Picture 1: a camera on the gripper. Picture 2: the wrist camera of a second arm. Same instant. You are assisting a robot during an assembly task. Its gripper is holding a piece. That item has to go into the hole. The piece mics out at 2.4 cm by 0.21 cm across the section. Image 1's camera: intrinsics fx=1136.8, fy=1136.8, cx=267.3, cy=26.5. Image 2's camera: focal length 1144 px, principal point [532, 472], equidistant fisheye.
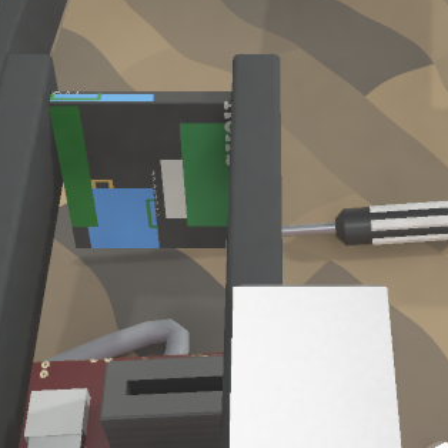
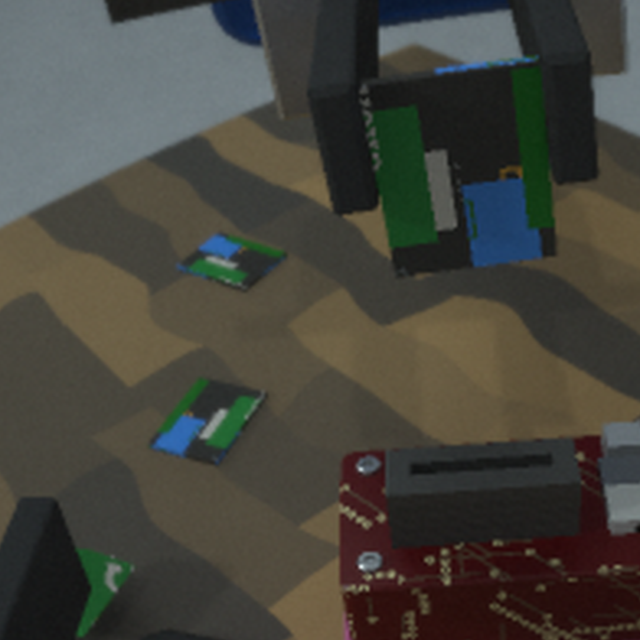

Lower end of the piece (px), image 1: [156, 243]
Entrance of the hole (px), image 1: [195, 384]
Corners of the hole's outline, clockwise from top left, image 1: [126, 380], [266, 373], [266, 388], [125, 395]
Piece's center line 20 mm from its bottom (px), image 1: [147, 156]
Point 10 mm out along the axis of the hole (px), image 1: [187, 354]
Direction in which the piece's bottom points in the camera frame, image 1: [0.00, 0.73, 0.68]
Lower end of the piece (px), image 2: [476, 263]
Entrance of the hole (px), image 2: [481, 464]
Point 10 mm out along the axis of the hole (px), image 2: [480, 421]
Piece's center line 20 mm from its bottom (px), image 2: [459, 147]
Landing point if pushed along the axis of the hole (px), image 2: [481, 464]
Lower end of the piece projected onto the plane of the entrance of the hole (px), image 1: [195, 384]
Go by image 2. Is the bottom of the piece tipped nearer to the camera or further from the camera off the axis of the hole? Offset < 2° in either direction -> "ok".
ok
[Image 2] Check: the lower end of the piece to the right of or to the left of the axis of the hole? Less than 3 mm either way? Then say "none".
none
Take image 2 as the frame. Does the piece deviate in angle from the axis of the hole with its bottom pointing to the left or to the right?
Right
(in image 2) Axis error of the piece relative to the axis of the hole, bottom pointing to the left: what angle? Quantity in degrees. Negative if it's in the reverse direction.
-5
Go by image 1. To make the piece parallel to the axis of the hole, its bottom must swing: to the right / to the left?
Right
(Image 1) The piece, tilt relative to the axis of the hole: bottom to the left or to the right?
Left
